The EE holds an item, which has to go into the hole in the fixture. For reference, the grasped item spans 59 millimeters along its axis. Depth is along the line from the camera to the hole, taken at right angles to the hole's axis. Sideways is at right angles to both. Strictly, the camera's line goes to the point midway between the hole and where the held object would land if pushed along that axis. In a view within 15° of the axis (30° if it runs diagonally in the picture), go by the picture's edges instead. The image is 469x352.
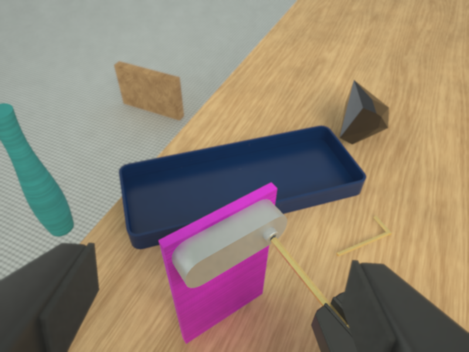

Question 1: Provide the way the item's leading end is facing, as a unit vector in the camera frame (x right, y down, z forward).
[-0.52, -0.62, 0.59]
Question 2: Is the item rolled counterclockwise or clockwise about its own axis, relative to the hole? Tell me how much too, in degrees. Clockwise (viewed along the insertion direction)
Hard to tell from this view: probably between 35.0 degrees clockwise and 29.0 degrees counterclockwise. I'd look again from closer, or from another side.
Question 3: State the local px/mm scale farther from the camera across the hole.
0.8
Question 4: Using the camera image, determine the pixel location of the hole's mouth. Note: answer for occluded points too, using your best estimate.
(273, 237)
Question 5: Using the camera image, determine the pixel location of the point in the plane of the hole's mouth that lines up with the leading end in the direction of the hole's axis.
(272, 239)
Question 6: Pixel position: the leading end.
(273, 239)
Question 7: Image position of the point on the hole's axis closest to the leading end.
(273, 237)
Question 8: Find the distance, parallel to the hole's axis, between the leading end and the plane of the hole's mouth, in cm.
0.02 cm
